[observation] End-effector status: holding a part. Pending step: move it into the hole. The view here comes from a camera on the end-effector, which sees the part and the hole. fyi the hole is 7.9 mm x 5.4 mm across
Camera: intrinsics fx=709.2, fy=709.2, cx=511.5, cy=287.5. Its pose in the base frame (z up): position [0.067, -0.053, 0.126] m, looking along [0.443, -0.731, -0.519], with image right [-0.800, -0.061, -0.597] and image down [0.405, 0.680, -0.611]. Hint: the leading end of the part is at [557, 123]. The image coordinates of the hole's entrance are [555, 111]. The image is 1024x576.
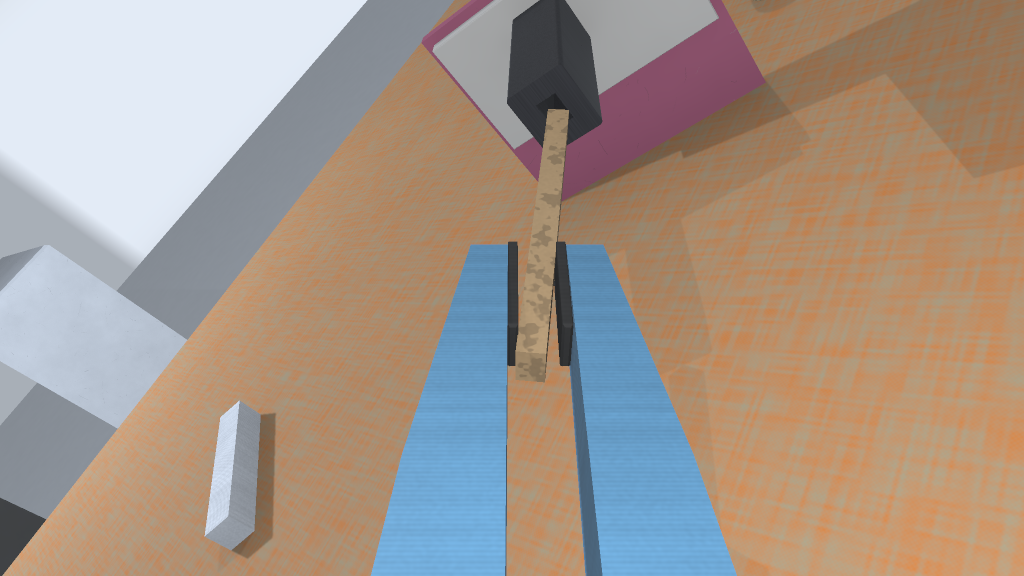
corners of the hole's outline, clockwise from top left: [536, 105], [555, 93], [573, 117], [554, 129]
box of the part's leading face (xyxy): [547, 108, 569, 137]
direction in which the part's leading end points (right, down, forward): [0.11, -0.70, 0.70]
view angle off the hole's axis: 28°
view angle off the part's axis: 32°
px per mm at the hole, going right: 4.1
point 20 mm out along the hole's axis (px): [556, 154]
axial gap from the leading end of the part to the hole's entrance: 8.1 mm
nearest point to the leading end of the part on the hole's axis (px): [555, 128]
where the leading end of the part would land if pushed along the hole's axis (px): [557, 106]
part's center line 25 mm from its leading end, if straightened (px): [560, 181]

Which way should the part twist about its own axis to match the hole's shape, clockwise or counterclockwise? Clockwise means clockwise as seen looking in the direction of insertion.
counterclockwise

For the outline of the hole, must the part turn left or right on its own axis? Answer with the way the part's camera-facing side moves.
left

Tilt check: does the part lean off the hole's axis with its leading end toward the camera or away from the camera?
toward

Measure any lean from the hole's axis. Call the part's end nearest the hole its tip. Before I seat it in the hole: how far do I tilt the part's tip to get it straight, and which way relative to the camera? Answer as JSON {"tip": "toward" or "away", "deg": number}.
{"tip": "away", "deg": 3}

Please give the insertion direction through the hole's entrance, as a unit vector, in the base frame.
[0.04, -1.00, 0.00]

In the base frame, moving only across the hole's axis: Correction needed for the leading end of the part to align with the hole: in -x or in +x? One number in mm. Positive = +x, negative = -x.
1.2

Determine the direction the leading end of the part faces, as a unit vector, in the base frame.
[-0.06, -1.00, 0.00]

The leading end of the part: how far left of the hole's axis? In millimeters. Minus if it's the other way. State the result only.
-0.6

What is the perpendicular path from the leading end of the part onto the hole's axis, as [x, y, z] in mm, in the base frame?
[1.2, 0.0, -0.8]

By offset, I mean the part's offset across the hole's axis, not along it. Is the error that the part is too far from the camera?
No

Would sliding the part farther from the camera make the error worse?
No

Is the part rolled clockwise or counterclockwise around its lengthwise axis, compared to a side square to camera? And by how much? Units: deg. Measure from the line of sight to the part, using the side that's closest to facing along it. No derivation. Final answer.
counterclockwise, 3°
